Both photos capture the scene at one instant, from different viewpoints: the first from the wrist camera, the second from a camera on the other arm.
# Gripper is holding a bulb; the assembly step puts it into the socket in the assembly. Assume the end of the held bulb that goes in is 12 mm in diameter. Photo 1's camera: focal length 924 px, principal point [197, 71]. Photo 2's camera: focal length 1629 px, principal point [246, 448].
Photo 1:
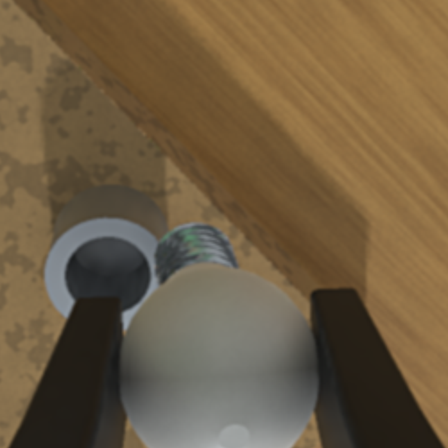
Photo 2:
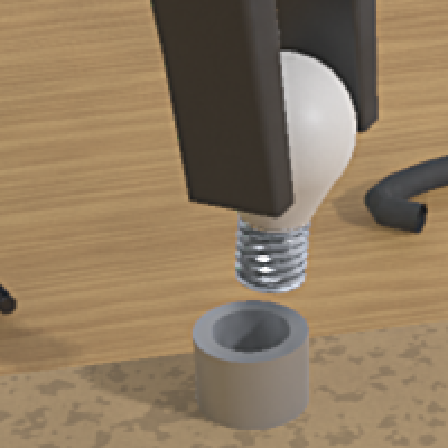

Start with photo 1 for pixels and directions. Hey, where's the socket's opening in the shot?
[108, 276]
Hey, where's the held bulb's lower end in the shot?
[193, 256]
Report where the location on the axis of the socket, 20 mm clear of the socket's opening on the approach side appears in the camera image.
[101, 351]
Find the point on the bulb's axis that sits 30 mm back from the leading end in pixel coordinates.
[223, 389]
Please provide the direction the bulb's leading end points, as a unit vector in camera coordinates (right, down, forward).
[-0.12, -0.32, 0.94]
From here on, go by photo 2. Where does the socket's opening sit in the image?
[250, 330]
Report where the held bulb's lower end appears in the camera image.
[269, 277]
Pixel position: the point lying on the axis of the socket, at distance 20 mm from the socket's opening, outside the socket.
[246, 219]
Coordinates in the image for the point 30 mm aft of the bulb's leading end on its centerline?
[281, 107]
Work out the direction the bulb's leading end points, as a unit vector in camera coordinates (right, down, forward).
[-0.05, 0.82, 0.57]
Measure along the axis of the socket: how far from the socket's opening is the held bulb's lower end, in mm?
2.2 mm
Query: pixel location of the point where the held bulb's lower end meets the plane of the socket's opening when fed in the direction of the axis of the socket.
[270, 289]
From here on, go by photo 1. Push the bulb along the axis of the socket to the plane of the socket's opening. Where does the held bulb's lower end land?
[192, 249]
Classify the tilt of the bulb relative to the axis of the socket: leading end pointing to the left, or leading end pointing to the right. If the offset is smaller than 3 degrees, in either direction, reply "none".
Left
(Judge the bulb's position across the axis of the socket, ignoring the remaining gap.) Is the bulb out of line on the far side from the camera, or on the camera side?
On the camera side, 4.1 mm.
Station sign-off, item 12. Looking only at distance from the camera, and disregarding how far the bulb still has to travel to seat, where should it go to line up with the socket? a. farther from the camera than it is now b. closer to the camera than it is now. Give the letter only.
a
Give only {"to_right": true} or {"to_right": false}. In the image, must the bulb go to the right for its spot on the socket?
{"to_right": false}
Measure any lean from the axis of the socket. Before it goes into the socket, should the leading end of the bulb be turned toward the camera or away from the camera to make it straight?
away
